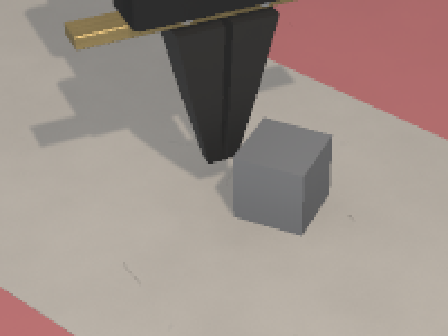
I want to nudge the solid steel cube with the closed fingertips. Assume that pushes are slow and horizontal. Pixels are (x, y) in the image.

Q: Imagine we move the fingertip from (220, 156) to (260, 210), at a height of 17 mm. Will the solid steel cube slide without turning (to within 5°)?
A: No
